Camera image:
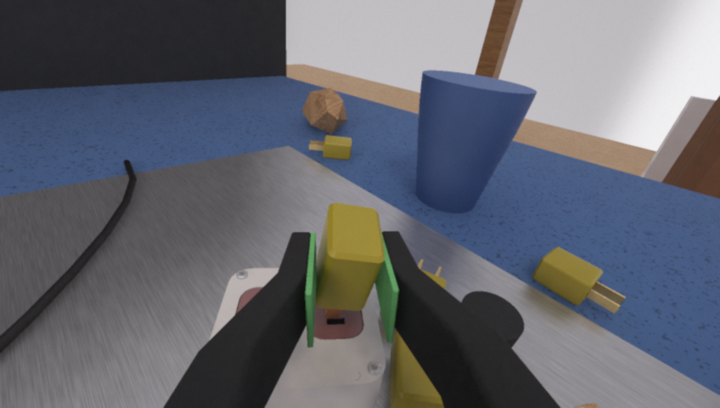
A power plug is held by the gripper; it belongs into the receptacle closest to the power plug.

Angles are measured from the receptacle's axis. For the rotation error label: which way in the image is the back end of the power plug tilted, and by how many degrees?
Right, 7°
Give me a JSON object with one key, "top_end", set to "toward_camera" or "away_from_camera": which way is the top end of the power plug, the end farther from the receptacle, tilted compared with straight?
{"top_end": "toward_camera"}
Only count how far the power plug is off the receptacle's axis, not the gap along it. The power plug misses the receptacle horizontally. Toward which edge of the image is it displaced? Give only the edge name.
left
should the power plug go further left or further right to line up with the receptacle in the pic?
further right
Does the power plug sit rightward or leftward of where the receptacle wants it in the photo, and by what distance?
Leftward, 2 mm
